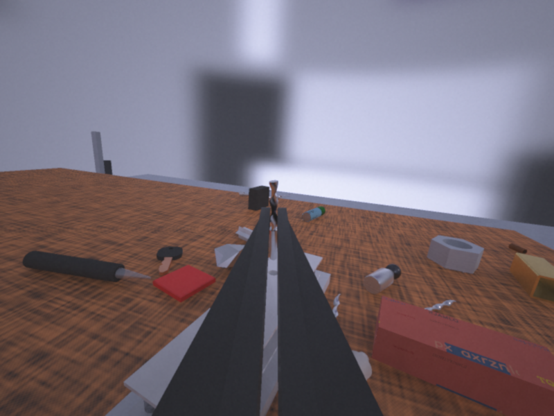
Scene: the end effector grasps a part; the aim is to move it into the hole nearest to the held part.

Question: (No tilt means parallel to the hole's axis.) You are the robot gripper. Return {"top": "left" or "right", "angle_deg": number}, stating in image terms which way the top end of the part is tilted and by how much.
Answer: {"top": "left", "angle_deg": 3}

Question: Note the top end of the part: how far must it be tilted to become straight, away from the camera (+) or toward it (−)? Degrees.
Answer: 21°

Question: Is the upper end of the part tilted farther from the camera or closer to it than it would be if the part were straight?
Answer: closer
